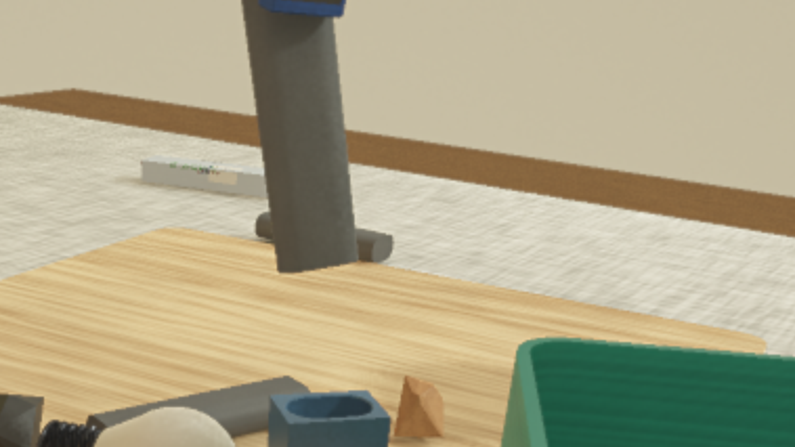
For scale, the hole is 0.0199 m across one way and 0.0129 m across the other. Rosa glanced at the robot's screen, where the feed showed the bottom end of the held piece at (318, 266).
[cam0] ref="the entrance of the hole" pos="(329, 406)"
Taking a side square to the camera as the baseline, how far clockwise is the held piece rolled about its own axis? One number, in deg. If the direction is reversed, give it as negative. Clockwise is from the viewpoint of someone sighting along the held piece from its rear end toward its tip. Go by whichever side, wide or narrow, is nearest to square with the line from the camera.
-12
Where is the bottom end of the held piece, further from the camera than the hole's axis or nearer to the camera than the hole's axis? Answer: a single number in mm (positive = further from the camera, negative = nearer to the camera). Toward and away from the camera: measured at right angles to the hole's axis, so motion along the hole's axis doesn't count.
-1.2
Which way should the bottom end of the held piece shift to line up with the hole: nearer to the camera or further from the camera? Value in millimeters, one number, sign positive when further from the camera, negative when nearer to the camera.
+1.2
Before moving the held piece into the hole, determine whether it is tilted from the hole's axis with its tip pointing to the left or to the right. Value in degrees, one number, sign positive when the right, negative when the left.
+11
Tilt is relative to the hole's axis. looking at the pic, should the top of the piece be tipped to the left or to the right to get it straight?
right
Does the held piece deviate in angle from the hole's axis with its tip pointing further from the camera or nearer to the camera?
Nearer
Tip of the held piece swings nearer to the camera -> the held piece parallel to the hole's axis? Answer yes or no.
No
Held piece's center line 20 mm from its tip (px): (306, 165)
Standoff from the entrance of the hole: 31.7 mm
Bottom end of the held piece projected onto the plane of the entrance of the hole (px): (308, 406)
